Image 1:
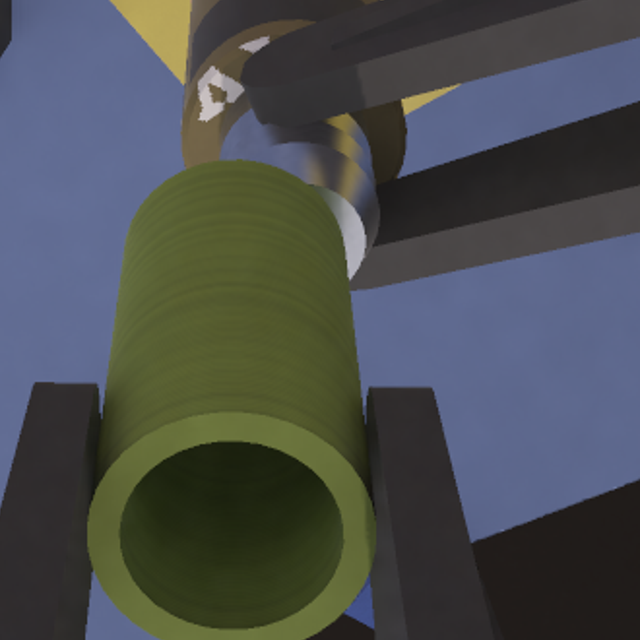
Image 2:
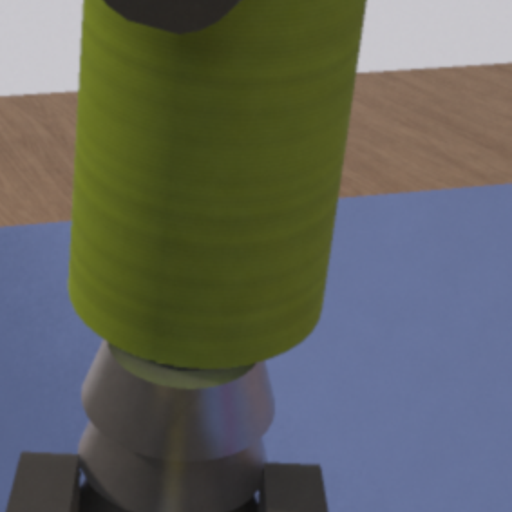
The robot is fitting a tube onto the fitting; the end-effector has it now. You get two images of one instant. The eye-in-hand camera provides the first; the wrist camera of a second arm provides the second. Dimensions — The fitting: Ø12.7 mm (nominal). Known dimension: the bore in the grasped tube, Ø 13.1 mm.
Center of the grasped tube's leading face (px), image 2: (195, 294)
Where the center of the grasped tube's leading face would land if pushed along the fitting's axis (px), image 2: (195, 296)
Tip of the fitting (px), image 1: (300, 242)
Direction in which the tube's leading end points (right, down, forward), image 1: [0.01, -0.37, 0.93]
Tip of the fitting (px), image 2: (184, 341)
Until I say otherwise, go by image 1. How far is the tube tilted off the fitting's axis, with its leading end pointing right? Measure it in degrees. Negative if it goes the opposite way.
0.0
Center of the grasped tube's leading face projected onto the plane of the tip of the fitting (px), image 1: (234, 258)
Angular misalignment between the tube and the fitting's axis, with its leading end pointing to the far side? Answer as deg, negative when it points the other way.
0.0
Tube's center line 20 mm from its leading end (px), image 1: (233, 396)
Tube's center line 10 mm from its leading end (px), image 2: (208, 164)
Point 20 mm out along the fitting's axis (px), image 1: (308, 378)
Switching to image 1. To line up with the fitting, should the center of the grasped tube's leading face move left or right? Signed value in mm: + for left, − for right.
-5.0
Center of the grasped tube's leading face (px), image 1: (234, 259)
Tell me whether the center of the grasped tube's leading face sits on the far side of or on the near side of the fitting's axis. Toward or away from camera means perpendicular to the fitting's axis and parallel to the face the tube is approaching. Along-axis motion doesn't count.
Far side
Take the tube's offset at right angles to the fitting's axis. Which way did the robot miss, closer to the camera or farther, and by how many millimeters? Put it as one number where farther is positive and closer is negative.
+1.2 mm
